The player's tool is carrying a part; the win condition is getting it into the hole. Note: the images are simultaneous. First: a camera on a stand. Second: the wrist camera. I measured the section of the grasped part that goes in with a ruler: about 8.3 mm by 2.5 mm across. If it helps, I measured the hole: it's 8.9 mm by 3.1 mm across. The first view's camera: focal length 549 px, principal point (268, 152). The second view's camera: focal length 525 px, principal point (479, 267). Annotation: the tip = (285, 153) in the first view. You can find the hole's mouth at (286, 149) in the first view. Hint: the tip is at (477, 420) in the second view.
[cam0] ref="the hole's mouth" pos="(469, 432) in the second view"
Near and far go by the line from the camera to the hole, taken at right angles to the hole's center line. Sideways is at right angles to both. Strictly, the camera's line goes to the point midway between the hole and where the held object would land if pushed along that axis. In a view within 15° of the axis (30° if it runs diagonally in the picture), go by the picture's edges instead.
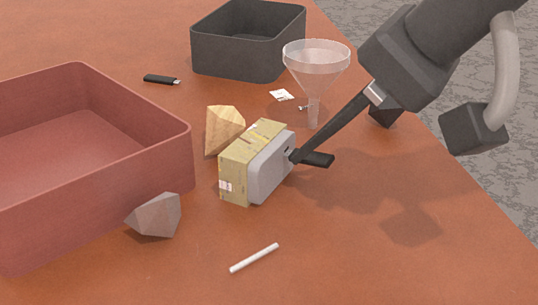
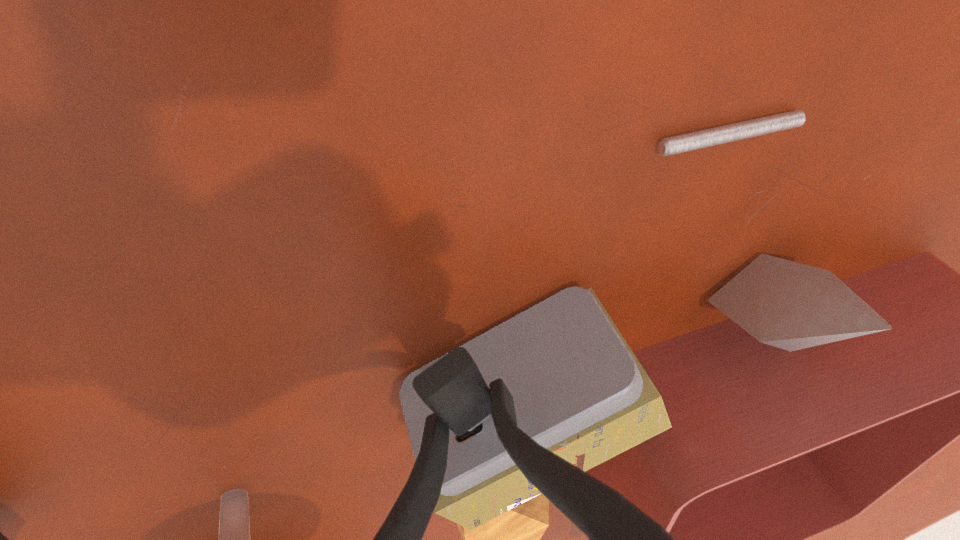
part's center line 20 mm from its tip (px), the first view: (305, 156)
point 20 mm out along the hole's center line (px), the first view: (307, 155)
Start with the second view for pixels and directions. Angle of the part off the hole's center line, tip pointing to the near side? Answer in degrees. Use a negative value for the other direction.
-15
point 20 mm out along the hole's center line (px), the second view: (438, 407)
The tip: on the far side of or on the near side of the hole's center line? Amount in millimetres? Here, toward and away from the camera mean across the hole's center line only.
1 mm to the near side
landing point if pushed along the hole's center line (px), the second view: (479, 422)
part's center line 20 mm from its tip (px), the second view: (464, 402)
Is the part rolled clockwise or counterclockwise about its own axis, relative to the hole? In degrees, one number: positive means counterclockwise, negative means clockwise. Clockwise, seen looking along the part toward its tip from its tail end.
13
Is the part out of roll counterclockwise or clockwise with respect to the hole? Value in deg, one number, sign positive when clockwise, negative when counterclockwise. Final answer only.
-13
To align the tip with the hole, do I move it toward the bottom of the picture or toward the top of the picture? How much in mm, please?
4 mm down
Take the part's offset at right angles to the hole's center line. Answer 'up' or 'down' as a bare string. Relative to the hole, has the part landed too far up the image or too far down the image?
up
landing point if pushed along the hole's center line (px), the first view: (284, 152)
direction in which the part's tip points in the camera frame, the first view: [-0.78, -0.15, 0.61]
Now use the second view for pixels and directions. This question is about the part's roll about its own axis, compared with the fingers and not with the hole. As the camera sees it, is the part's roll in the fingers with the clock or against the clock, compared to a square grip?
against the clock
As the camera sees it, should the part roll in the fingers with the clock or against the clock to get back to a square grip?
with the clock
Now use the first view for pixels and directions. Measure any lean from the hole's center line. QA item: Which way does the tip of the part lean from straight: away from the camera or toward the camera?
The tip leans 15° away from the camera.
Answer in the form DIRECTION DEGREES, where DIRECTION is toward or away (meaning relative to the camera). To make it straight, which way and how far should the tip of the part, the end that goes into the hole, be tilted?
toward 15
